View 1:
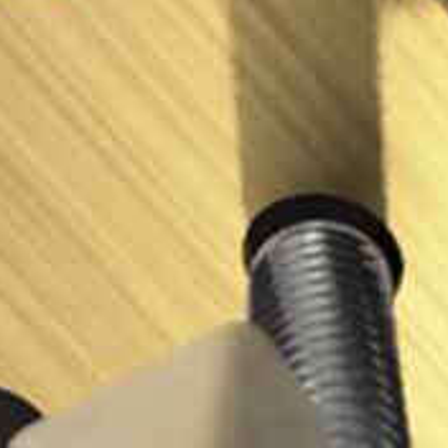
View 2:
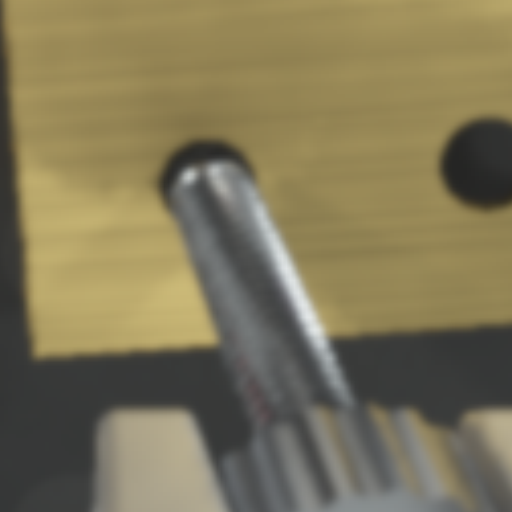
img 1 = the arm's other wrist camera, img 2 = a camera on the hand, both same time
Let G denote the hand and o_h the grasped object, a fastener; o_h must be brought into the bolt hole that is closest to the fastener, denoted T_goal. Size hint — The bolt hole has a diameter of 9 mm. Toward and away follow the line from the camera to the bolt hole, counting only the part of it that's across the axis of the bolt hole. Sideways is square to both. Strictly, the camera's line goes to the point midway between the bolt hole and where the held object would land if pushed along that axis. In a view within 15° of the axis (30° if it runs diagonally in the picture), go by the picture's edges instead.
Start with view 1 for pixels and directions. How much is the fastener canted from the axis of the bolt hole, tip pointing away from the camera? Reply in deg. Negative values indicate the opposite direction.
11.5
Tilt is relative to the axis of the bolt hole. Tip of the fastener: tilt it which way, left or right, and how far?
8.6° to the right
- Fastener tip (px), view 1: [319, 283]
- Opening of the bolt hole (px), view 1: [322, 261]
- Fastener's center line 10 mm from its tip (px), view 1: [325, 393]
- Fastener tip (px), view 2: [212, 196]
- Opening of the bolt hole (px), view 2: [207, 185]
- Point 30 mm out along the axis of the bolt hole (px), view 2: [309, 374]
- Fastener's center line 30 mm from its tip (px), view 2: [328, 488]
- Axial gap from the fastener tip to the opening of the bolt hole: 0.20 cm
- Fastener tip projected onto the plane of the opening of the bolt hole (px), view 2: [207, 187]
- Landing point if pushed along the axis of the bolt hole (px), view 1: [324, 259]
